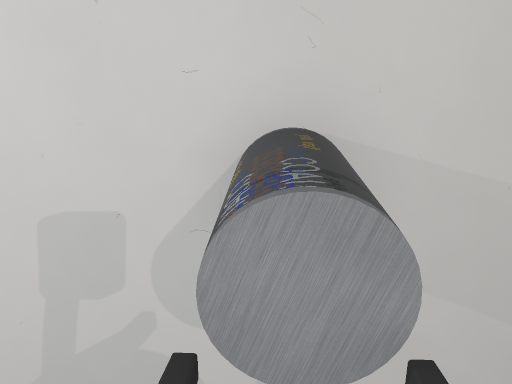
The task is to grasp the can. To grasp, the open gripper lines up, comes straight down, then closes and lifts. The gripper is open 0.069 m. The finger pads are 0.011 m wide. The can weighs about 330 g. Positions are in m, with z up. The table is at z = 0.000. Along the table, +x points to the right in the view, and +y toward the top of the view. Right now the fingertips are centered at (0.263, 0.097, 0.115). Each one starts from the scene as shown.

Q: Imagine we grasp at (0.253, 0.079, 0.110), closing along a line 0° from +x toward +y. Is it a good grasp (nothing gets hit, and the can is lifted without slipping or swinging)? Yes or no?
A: No

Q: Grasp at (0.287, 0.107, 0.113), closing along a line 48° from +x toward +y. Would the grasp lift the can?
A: No.

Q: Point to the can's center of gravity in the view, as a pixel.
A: (296, 223)
